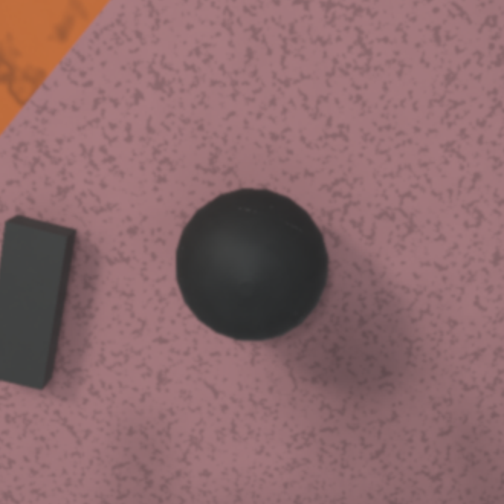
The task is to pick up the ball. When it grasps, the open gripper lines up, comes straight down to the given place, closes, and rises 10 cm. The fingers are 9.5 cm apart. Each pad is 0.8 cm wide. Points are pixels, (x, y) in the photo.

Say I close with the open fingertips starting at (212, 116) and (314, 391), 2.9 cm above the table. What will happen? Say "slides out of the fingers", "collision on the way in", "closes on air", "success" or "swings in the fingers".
success
